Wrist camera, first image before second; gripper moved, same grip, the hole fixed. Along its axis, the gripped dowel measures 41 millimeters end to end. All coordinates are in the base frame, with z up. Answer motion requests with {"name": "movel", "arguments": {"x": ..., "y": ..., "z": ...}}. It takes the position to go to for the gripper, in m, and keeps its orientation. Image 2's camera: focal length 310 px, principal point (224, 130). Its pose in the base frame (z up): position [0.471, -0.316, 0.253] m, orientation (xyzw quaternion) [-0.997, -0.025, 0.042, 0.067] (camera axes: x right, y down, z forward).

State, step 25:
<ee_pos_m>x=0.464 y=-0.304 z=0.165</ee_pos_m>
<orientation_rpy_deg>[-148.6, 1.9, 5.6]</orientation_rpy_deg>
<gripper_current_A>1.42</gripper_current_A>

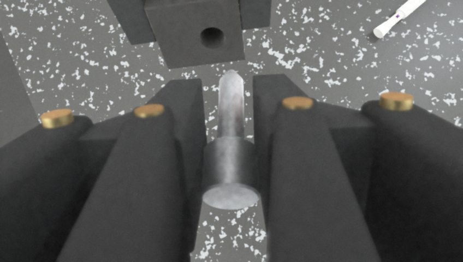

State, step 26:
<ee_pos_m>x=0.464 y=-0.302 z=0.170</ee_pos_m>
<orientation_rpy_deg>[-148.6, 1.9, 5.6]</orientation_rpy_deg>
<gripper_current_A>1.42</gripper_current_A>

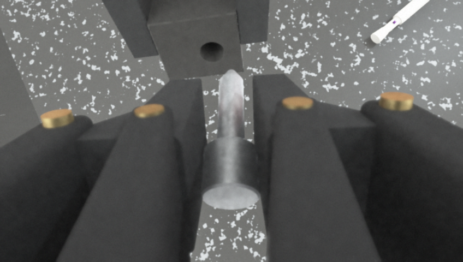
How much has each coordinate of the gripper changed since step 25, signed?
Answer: x=0.000 y=0.002 z=0.005
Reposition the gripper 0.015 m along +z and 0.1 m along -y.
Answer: {"name": "movel", "arguments": {"x": 0.464, "y": -0.402, "z": 0.185}}
